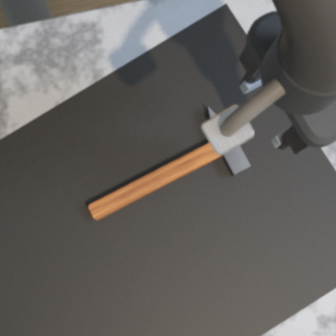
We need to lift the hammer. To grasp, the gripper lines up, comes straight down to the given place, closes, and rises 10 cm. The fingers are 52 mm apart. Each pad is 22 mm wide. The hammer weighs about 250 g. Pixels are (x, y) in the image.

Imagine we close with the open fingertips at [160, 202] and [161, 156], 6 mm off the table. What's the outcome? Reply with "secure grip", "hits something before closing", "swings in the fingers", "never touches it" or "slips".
secure grip
